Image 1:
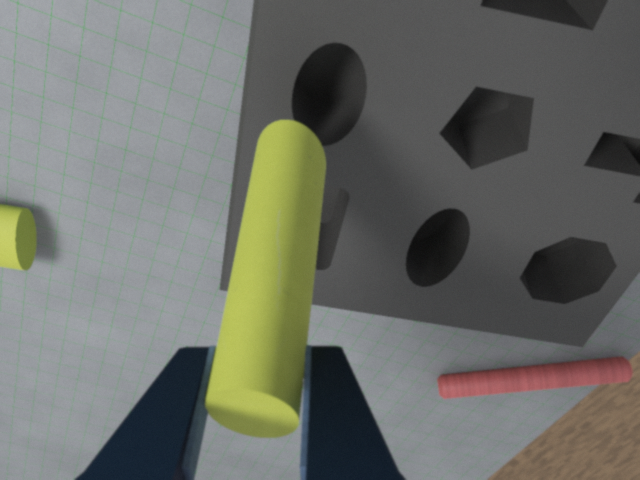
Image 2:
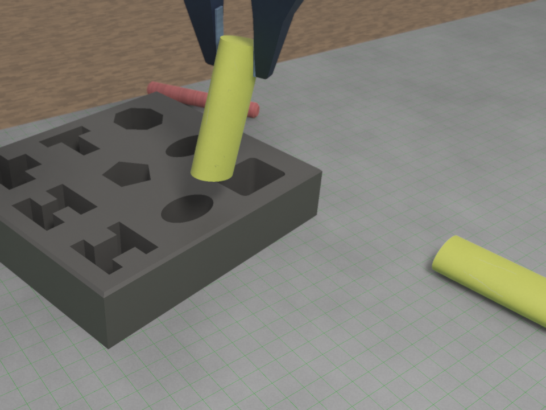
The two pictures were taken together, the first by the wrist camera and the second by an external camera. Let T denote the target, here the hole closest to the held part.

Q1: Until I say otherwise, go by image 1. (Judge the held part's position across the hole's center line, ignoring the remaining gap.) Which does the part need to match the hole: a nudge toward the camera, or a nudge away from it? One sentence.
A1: It needs a nudge toward the camera.
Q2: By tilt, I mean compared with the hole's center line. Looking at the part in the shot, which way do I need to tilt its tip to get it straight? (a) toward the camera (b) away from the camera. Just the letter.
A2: b
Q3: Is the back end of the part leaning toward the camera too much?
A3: No
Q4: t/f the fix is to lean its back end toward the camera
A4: true
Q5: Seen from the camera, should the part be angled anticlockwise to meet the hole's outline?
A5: No
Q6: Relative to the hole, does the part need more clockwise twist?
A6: Yes.
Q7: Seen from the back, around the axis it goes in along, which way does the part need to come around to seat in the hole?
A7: Clockwise
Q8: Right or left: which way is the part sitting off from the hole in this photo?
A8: left
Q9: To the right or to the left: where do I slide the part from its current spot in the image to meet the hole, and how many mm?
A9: To the right, 7.6 mm
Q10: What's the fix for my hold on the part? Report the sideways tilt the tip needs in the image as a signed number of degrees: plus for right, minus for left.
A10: -2°
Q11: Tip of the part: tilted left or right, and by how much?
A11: Right by 2°
